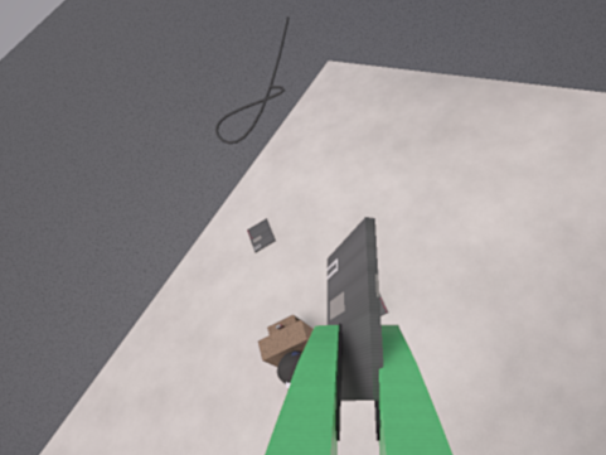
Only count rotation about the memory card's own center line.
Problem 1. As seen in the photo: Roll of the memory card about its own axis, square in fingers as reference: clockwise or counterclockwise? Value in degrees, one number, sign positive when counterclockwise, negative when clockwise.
-21
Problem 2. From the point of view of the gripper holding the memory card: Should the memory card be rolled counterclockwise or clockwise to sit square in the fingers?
Counterclockwise
